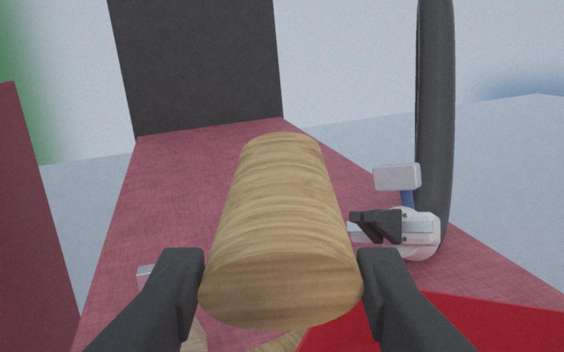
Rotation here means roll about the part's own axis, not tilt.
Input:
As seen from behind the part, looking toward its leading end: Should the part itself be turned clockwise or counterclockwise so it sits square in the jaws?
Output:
clockwise
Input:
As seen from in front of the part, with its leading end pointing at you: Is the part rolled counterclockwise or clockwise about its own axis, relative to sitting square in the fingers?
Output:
clockwise
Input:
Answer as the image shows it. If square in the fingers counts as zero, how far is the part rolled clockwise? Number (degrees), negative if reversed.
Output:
-5
